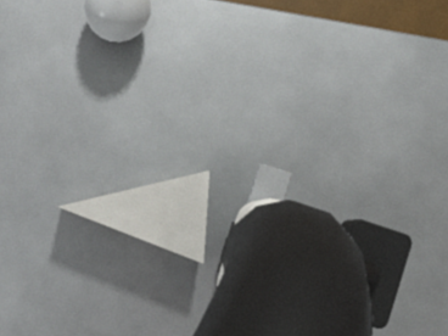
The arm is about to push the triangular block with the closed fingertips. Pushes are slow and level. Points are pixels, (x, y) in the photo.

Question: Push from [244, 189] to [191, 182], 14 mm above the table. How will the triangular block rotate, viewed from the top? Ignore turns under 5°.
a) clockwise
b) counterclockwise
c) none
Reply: b
